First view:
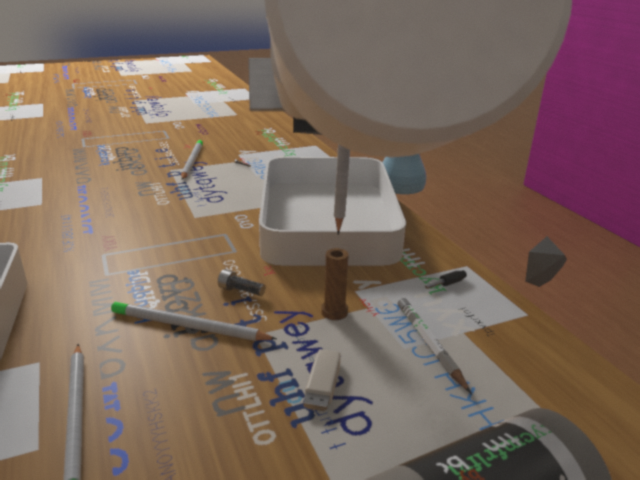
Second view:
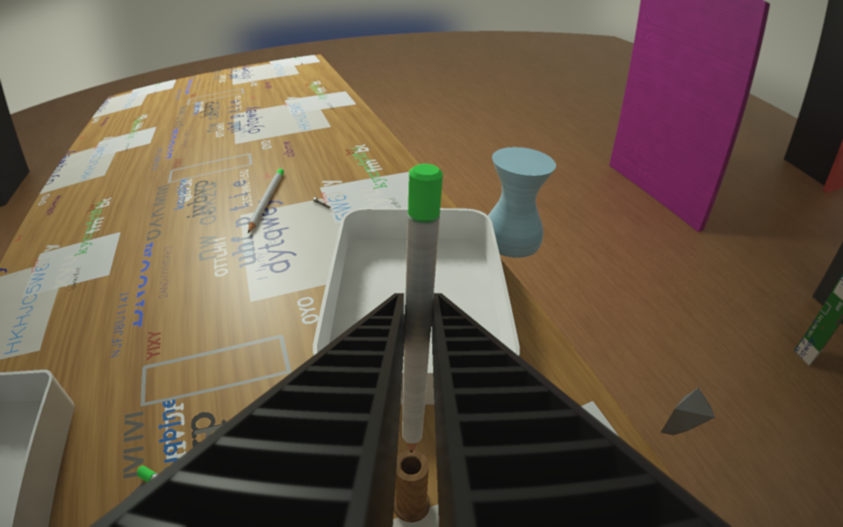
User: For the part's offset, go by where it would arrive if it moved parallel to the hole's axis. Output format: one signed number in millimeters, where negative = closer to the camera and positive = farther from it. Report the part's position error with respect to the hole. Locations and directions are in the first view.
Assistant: -1.7
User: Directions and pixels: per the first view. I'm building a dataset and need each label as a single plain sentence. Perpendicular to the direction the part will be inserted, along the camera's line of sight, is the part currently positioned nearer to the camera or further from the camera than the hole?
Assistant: It is positioned nearer to the camera.
